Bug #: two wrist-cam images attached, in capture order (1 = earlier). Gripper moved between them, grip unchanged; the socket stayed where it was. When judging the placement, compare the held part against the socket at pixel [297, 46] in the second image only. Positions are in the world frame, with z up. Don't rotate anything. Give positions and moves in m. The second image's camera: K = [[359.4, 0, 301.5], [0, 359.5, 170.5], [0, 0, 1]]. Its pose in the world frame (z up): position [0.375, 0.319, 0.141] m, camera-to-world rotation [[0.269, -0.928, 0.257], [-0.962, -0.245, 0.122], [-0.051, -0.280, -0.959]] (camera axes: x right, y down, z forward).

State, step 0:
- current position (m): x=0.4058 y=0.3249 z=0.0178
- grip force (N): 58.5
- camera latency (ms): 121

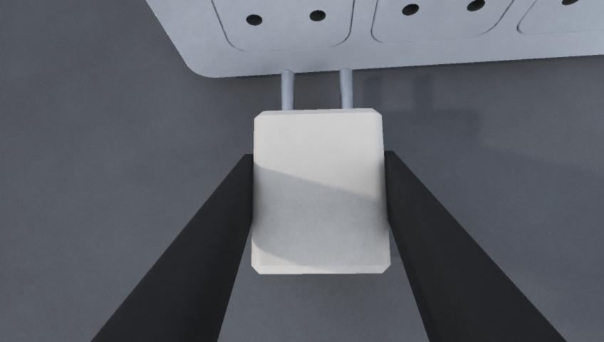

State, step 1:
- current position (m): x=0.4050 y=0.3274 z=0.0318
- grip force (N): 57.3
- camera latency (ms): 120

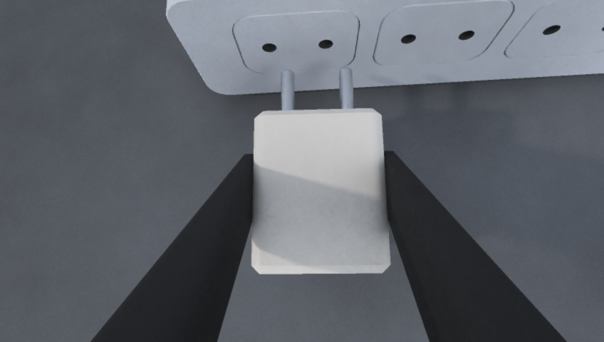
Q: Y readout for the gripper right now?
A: 0.3274

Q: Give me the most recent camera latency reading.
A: 120 ms

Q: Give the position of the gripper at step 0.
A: x=0.4058 y=0.3249 z=0.0178

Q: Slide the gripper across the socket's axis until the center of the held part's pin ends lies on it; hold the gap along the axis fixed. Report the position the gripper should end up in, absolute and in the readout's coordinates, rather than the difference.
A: x=0.4032 y=0.3330 z=0.0319
